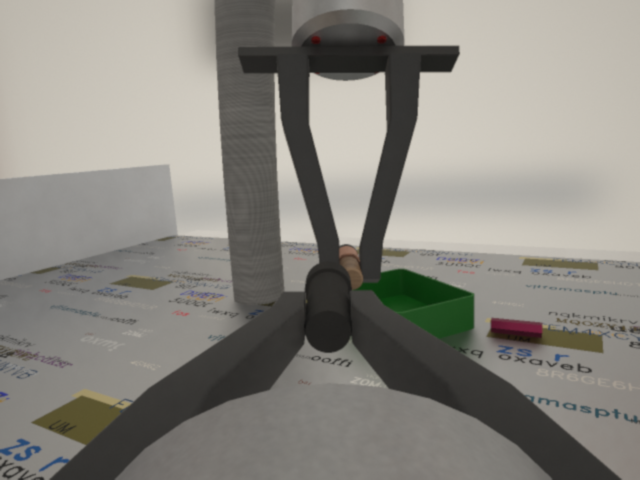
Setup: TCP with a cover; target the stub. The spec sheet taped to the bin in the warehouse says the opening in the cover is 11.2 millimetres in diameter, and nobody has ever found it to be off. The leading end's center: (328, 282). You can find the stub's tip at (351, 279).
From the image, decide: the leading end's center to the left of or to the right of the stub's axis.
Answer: Left
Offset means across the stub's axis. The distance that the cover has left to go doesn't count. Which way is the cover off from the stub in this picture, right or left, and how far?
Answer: Left, 10.8 mm
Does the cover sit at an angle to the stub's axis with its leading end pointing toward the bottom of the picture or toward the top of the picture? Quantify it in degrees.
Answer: 5° up
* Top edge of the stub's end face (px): (351, 269)
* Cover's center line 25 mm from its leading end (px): (328, 303)
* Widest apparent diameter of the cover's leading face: 45 px
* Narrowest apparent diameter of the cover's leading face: 43 px
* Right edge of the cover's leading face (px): (350, 282)
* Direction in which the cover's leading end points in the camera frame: [0.02, -0.24, 0.97]
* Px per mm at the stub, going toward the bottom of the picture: 2.1
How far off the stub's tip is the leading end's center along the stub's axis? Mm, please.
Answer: Hard to tell from nearly end-on: roughly 0 to 18 mm. A side view would settle it.
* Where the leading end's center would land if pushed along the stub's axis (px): (328, 279)
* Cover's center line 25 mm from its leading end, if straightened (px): (328, 297)
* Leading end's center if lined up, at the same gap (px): (352, 282)
